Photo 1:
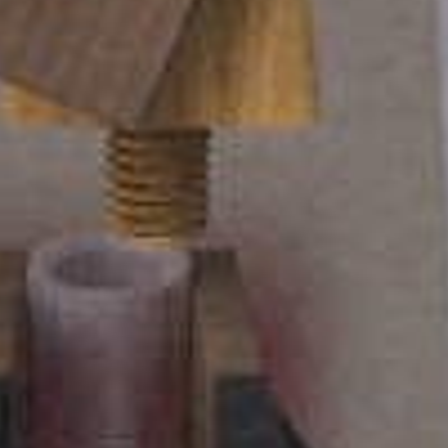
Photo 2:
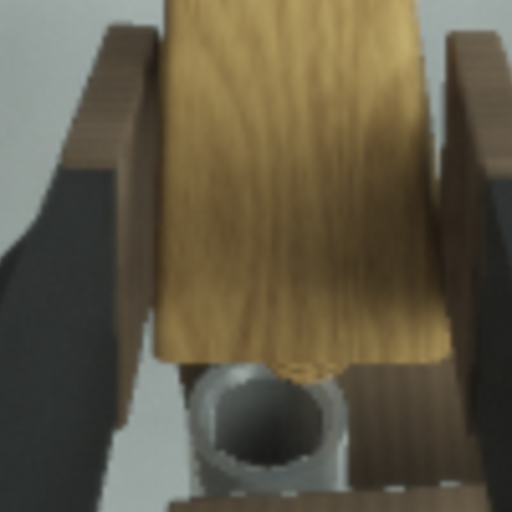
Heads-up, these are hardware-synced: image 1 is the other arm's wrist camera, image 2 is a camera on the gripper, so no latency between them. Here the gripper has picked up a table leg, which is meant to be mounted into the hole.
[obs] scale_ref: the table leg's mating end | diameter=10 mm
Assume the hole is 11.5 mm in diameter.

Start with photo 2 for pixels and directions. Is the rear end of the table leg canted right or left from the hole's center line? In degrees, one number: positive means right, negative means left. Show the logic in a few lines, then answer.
Tip at [305, 347]
30 mm back along its center line: [295, 130]
If it were straight, that would be at [310, 130]
The difference has a component of 15.0 px left
At about 11.02 px/mm, that's 15.0 / 11.02 = 1.4 mm
Its rear end leans asin(1.4 / 30) = 3° that way, so its tip points right
So: -3
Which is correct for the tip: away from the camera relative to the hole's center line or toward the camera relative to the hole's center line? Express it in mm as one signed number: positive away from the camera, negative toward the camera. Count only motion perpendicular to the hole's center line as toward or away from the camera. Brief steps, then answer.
Photo 2: tip at [305, 347], hole at [266, 414]
Photo 1: tip at [157, 229], hole at [110, 261]
Let g be the gap along the axis, d the offset away from photo 2's camera, and s the offset to the right in photo 2
s ≈ 3.8 mm
In photo 2 it looks 6.5 mm out along the axis: 0.62 g + 0.78 d - 0.01 s = 6.5
In photo 1 it looks 3.0 mm out along the axis: 0.92 g - 0.39 s = 3.0
Solving: g = 4.9 mm, d = 4.5 mm
So: 4.5
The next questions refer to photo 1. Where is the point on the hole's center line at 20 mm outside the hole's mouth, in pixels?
[110, 65]
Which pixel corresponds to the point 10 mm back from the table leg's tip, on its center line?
[158, 128]
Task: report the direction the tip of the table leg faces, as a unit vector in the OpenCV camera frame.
[-0.01, 0.95, 0.30]
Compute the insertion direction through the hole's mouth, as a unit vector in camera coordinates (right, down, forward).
[-0.01, 0.94, 0.35]
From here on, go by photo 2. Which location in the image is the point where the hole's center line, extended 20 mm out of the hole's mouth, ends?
[267, 278]
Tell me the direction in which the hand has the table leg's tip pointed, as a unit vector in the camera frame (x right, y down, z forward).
[0.05, 0.78, 0.62]
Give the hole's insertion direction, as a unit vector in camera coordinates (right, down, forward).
[0.00, 0.78, 0.63]
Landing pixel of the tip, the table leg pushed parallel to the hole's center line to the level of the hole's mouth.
[304, 379]
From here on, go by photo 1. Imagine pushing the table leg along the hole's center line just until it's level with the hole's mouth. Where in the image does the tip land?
[157, 277]
